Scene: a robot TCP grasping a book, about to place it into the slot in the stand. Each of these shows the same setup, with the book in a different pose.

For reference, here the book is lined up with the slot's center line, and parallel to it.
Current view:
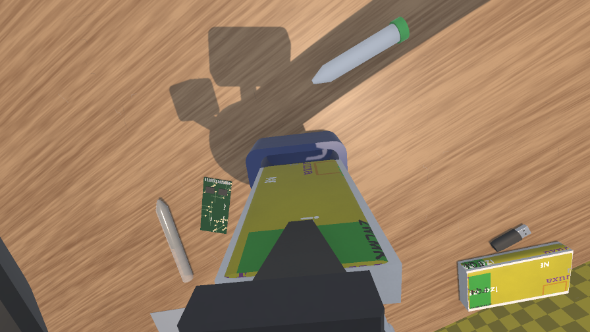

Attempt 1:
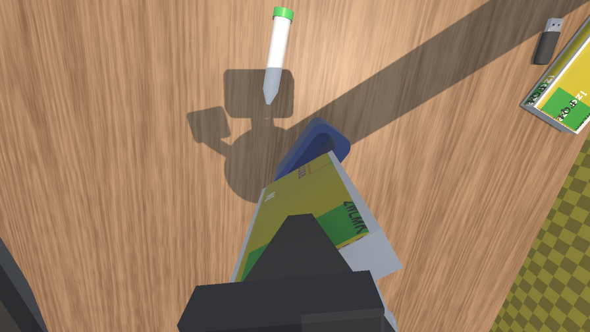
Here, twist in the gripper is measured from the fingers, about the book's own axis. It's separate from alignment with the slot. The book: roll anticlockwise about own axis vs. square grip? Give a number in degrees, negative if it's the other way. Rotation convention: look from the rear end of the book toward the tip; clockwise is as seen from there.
24
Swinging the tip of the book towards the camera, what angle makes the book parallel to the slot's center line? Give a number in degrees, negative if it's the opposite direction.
3
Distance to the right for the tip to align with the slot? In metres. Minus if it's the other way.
0.0089
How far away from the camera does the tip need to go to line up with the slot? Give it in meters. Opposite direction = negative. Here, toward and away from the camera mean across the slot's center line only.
0.0052
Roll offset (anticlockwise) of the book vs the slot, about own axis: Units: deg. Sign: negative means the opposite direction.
-24
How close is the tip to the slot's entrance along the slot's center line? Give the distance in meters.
Hard to tell from this far: about 0.0350 to 0.0610 m. A closer look would settle it.
